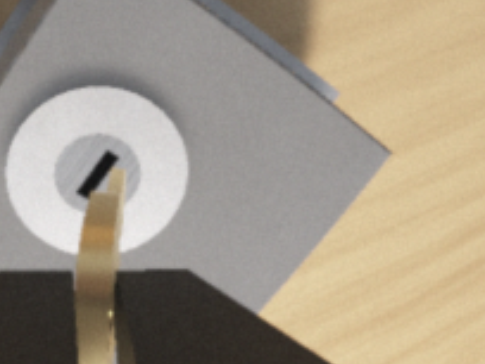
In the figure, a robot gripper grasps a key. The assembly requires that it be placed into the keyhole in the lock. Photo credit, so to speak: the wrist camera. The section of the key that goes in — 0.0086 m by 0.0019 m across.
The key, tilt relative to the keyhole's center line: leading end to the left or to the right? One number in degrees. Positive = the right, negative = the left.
+6.8

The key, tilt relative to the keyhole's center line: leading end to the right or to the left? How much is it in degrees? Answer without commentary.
right, 6.8°

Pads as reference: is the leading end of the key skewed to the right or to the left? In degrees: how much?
right, 8.0°
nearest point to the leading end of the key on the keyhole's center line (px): [103, 213]
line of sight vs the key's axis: 18.1°
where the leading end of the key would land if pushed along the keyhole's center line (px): [111, 154]

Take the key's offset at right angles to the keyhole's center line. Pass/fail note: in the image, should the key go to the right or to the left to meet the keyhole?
To the left
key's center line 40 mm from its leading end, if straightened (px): [152, 358]
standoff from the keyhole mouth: 14.9 mm

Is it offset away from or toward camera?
Toward

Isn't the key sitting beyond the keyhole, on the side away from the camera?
No

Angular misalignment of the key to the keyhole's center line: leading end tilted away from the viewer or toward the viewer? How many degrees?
away, 7.0°
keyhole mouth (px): [97, 175]

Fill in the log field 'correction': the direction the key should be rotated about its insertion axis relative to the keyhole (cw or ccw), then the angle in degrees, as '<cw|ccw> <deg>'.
cw 33.4

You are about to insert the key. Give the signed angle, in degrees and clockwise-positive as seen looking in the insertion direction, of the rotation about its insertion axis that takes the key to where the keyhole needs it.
+33.4°
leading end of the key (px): [118, 191]
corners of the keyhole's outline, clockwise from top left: [106, 149], [120, 157], [88, 200], [75, 192]
